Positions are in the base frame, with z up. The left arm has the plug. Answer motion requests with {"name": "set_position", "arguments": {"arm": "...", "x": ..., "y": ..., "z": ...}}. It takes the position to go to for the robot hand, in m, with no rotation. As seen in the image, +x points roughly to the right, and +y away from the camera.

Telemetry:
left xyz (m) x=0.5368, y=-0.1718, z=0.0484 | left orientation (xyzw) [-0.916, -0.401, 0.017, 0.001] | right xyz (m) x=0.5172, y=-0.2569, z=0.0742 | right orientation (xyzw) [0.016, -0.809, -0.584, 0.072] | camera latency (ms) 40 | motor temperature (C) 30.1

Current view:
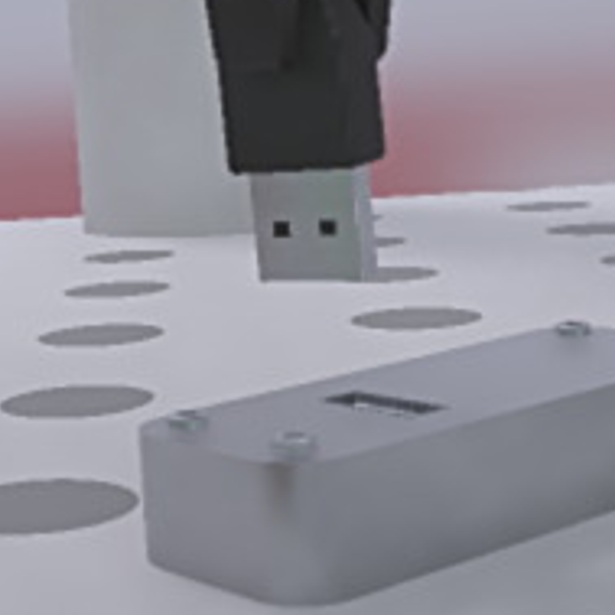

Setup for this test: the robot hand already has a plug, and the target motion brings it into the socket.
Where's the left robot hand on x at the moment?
0.5368 m
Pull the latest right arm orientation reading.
[0.016, -0.809, -0.584, 0.072]
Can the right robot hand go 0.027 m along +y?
{"name": "set_position", "arguments": {"arm": "right", "x": 0.5172, "y": -0.2299, "z": 0.0742}}
